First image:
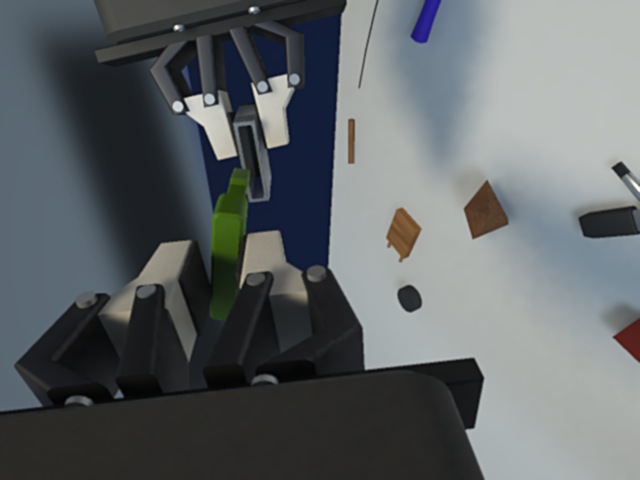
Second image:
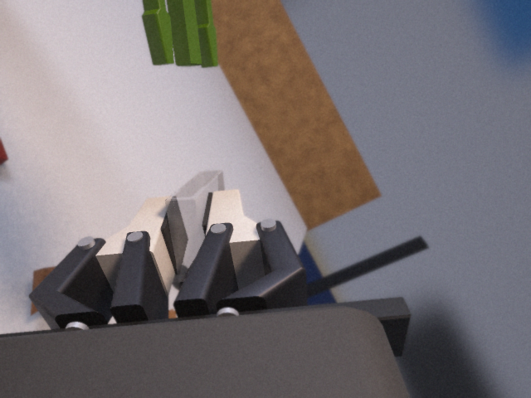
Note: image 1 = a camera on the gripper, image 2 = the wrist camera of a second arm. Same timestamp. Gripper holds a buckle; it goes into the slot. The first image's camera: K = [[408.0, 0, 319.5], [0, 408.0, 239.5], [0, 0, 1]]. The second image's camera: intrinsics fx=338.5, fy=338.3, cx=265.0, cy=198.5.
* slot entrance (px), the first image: (251, 164)
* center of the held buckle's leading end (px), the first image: (239, 207)
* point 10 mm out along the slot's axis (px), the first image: (250, 172)
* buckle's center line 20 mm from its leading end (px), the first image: (234, 232)
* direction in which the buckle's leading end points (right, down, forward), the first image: [-0.06, -0.53, 0.85]
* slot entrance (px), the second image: (197, 182)
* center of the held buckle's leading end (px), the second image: (189, 65)
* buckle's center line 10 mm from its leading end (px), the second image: (185, 34)
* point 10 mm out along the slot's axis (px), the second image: (194, 156)
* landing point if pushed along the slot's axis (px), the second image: (204, 181)
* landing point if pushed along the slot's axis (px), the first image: (248, 167)
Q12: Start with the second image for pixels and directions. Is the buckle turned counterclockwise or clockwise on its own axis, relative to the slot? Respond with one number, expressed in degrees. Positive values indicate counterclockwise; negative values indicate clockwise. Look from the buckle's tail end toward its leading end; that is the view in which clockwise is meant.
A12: -14
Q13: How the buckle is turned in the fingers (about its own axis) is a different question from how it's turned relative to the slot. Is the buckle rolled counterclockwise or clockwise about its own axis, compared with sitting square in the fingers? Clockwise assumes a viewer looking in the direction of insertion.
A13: clockwise
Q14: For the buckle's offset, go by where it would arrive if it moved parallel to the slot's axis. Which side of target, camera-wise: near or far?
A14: Far.
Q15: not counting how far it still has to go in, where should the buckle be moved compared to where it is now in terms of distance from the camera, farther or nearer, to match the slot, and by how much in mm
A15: nearer, 1 mm
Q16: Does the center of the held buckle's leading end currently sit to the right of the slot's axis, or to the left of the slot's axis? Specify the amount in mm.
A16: 2 mm right
